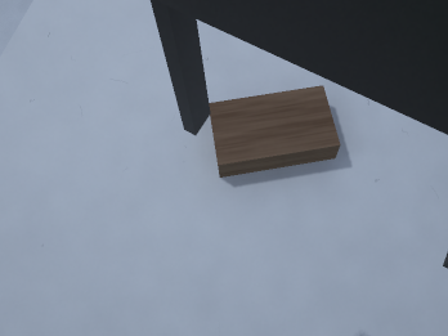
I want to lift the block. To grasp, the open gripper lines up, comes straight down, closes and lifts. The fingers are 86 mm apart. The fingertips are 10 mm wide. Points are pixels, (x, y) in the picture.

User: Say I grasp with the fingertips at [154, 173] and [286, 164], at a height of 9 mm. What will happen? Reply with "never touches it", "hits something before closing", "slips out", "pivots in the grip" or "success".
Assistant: hits something before closing
